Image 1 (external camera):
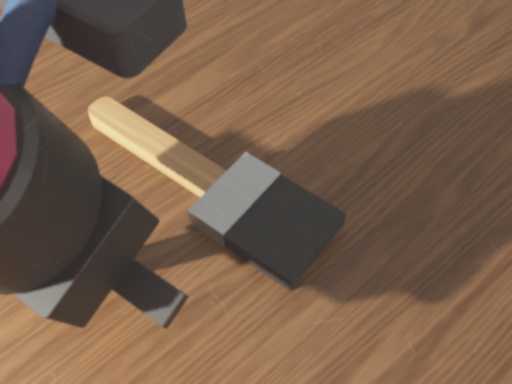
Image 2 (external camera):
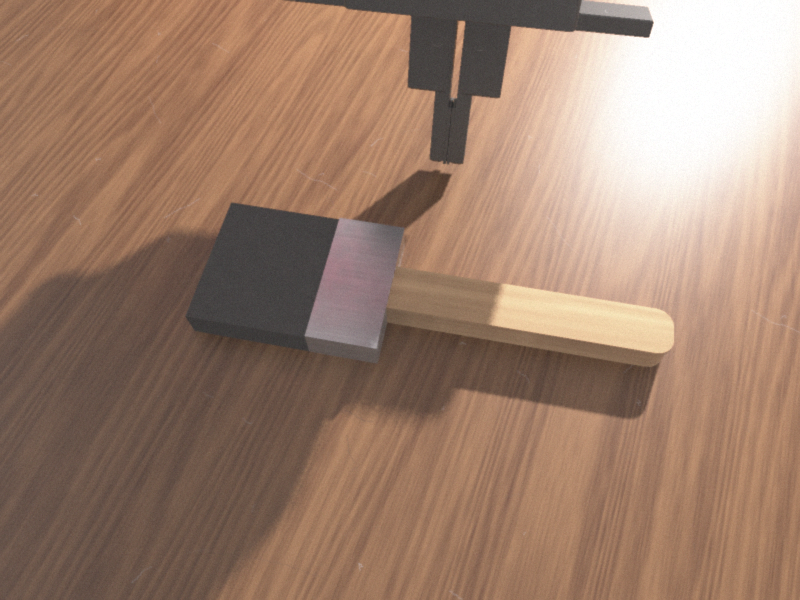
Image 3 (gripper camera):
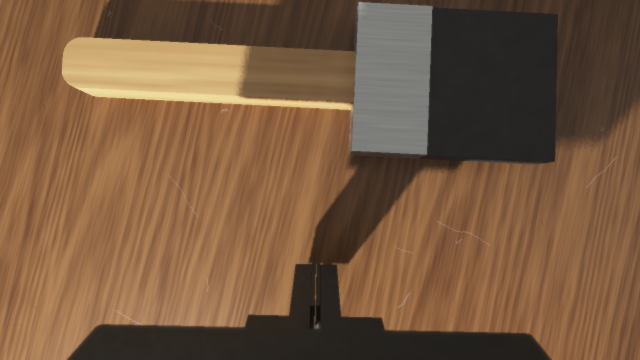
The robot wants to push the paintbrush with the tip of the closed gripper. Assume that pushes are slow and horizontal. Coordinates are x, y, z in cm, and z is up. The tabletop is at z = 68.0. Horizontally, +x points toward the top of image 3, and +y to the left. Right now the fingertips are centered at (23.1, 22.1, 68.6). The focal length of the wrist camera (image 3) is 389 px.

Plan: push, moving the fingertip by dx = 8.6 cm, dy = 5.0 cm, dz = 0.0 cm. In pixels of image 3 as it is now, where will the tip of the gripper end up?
(181, 38)

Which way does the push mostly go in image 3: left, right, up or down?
up

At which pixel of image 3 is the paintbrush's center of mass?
(362, 82)

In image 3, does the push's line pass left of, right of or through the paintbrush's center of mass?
Left of it

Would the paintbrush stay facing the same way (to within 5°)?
No.
